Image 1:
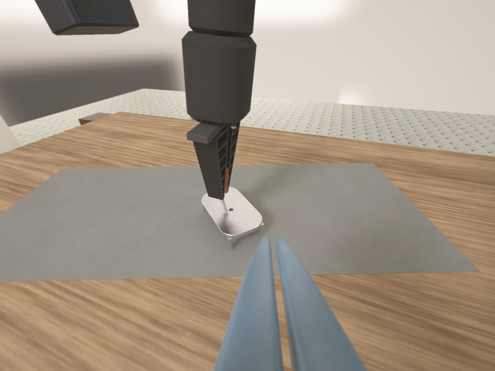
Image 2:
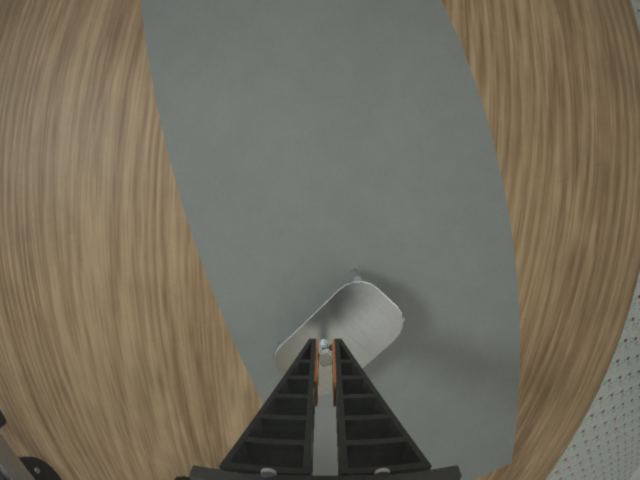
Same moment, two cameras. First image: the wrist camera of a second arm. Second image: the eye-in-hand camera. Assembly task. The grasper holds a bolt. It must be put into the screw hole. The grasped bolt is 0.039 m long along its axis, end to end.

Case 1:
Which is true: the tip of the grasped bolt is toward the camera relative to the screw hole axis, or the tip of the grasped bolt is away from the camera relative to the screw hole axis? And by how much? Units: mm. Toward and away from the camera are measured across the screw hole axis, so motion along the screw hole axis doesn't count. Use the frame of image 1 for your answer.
4 mm toward
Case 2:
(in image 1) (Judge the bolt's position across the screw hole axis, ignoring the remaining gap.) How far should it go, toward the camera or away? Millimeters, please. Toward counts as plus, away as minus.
-4 mm
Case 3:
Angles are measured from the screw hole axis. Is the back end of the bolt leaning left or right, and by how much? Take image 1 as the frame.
Left, 13.5°
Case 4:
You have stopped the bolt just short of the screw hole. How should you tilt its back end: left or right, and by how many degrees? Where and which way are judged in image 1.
Right, 13.5°
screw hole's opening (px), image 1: (231, 209)
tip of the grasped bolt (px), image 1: (226, 211)
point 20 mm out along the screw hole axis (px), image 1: (230, 196)
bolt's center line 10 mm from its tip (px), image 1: (223, 205)
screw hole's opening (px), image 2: (332, 347)
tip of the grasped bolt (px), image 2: (323, 342)
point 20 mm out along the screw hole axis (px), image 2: (333, 363)
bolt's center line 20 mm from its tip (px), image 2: (324, 350)
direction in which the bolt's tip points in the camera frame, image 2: [-0.03, 0.07, 1.00]
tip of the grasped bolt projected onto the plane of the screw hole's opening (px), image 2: (323, 342)
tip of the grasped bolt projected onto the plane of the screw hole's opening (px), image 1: (226, 212)
